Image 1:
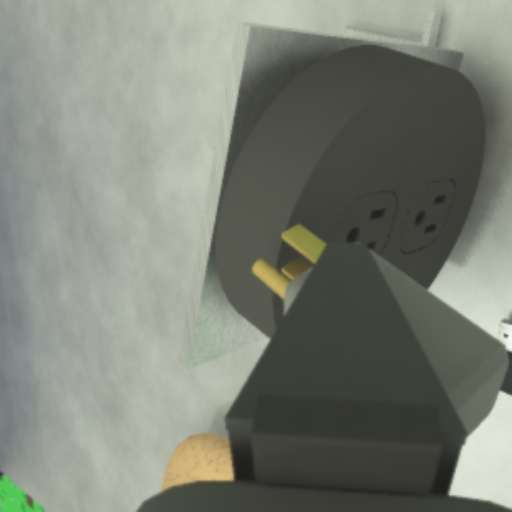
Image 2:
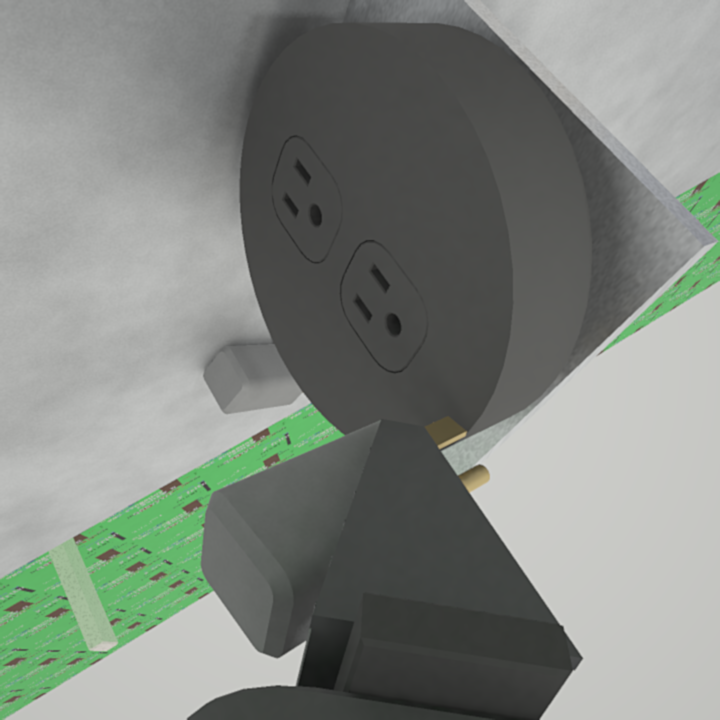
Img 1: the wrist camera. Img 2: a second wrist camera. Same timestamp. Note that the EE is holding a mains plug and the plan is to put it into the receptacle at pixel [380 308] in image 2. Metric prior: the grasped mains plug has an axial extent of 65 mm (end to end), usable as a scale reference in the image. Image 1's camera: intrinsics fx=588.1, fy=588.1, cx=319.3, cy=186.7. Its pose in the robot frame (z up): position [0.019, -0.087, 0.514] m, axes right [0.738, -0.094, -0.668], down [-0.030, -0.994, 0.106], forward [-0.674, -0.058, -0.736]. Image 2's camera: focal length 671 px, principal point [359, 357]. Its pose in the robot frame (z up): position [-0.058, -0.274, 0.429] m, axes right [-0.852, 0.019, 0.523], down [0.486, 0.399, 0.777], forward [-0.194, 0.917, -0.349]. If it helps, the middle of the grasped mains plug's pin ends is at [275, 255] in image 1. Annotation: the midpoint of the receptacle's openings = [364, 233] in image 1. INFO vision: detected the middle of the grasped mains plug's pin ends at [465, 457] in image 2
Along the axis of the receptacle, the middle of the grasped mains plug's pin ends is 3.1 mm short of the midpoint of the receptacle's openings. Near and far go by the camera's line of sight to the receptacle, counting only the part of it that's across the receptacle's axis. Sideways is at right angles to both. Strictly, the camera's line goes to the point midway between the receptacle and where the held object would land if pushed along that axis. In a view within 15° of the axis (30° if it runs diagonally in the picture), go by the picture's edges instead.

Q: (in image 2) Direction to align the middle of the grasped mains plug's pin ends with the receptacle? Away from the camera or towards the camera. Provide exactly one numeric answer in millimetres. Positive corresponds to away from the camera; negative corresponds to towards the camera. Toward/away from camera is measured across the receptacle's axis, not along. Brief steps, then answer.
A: Image 2: tip at [465, 457], receptacle at [380, 308]
Image 1: tip at [275, 255], receptacle at [364, 233]
Let g be the gap along the axis, d the offset away from image 2's camera, and s the offset downward in image 2
s ≈ 43.1 mm
In image 2 it looks -9.2 mm out along the axis: 0.8 g + 0.6 d - 0.09 s = -9.2
In image 1 it looks 17.5 mm across the axis (down is positive): -0.99 d + 0.11 s = 17.5
Solving: g = 3.0 mm, d = -12.9 mm
Final answer: 12.9
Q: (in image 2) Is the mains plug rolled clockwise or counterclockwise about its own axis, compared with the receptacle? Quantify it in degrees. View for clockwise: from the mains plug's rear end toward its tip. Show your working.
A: Across its tip, its midline runs from [441, 437] to [490, 479]
Matched to the receptacle, that would run from [445, 430] to [485, 485]
So it's rolled about 19° counterclockwise
Final answer: counterclockwise, 19°
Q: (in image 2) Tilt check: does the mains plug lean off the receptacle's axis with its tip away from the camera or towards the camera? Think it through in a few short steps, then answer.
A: If it were straight, the mains plug would be seen about 51° from end-on
It's seen about 47° from end-on
Its rear end leans 51 - 47 = 4° towards the camera, so its tip points away from the camera
Final answer: away
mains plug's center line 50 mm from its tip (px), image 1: [415, 370]
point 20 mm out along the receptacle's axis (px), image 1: [411, 261]
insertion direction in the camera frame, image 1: [-0.71, -0.39, 0.59]
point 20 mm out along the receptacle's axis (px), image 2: [319, 326]
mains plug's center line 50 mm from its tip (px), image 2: [300, 544]
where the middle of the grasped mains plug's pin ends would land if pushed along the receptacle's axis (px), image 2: [474, 453]
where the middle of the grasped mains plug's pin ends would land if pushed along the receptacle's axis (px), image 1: [267, 250]
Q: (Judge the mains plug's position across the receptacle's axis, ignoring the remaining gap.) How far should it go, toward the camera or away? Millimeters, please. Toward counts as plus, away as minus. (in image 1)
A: -40.4 mm
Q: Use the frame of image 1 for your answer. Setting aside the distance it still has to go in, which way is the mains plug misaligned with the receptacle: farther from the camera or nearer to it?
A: Nearer
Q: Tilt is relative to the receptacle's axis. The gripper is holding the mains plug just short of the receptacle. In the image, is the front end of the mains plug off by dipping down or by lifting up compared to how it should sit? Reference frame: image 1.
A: up
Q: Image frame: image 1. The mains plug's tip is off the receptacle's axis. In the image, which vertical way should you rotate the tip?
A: Down
